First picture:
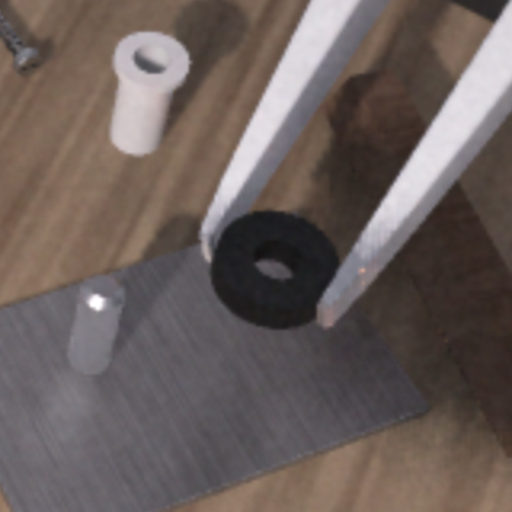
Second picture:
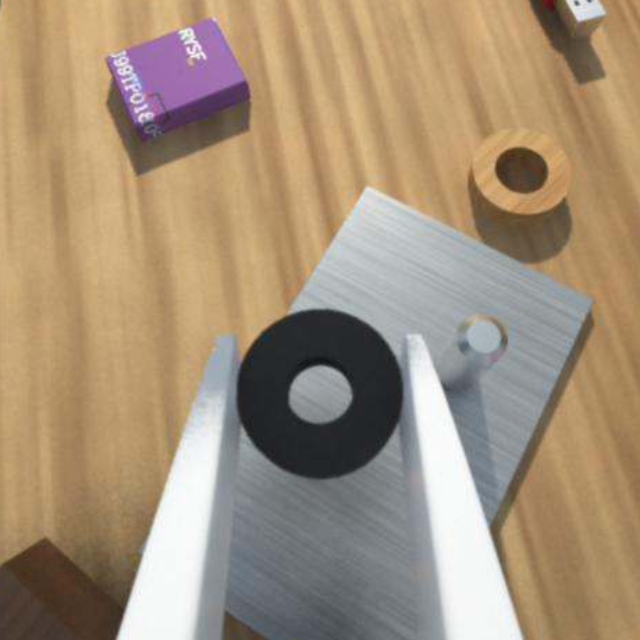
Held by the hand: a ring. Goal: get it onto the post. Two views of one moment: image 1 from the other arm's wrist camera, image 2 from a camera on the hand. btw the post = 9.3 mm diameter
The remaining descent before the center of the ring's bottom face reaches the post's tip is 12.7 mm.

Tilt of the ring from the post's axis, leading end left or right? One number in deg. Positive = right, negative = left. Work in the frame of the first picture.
-1
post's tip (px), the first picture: [103, 286]
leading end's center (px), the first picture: [270, 279]
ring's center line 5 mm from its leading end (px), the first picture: [276, 264]
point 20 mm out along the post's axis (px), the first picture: [117, 225]
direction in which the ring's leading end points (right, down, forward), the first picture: [-0.09, 0.53, 0.84]
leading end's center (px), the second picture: [320, 397]
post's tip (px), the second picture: [483, 336]
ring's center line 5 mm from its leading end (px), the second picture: [319, 391]
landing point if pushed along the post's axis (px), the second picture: [321, 410]
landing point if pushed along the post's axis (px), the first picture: [257, 316]
